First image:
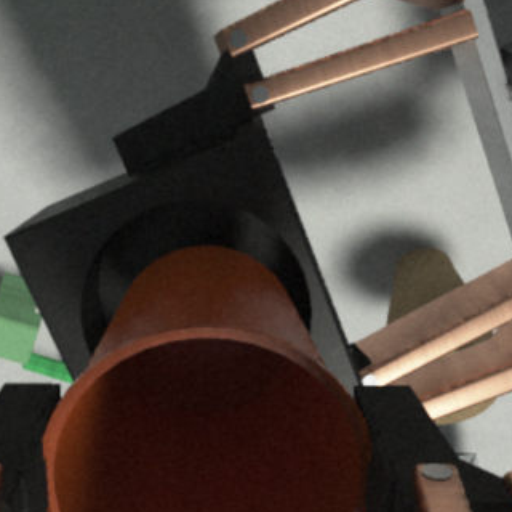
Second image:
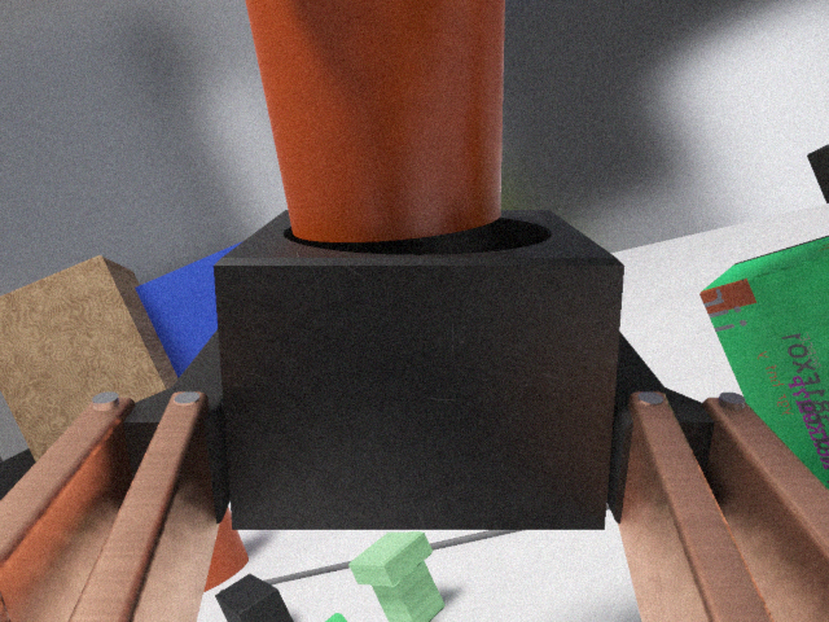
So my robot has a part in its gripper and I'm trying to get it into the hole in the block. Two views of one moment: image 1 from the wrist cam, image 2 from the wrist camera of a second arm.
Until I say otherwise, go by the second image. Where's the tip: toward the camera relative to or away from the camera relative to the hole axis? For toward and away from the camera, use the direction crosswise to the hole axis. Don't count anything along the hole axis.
Toward
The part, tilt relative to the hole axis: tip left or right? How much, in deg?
5° right
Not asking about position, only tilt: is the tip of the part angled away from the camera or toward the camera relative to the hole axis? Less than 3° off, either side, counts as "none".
none
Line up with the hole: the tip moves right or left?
Right
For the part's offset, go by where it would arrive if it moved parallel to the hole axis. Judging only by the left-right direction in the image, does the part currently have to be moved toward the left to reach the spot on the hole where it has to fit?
No
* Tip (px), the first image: [206, 333]
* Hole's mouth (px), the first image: [195, 316]
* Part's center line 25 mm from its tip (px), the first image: [206, 371]
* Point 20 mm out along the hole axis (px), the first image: [191, 338]
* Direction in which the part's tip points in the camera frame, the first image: [0.00, -0.38, 0.92]
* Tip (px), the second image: [396, 221]
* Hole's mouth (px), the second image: [417, 230]
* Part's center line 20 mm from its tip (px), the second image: [388, 127]
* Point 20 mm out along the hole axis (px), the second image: [417, 137]
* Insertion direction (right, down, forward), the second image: [0.00, 0.97, 0.26]
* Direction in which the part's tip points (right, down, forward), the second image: [0.08, 0.96, 0.27]
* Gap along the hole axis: 2.0 mm
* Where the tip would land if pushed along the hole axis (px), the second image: [396, 231]
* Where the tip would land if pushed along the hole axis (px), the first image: [207, 330]
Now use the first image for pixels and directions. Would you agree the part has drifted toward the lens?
No
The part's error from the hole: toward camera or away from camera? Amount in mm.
Away from camera, 3.2 mm.
